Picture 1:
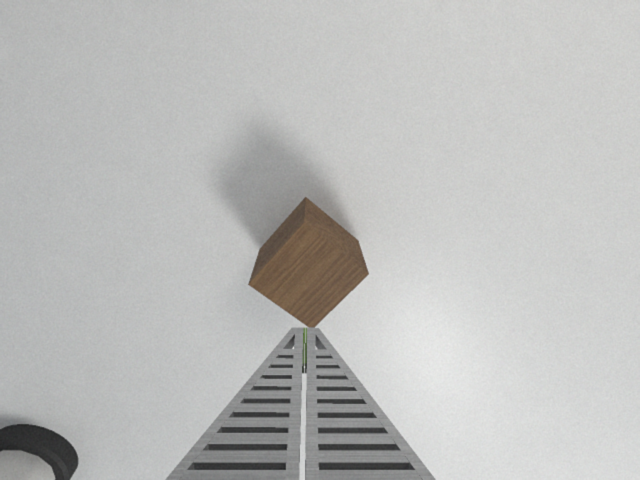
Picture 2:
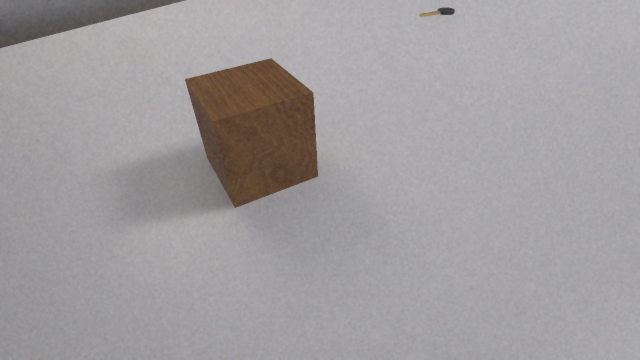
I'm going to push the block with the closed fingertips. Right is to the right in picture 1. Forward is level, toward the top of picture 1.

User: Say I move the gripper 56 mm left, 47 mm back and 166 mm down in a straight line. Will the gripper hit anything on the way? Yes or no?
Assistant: Yes
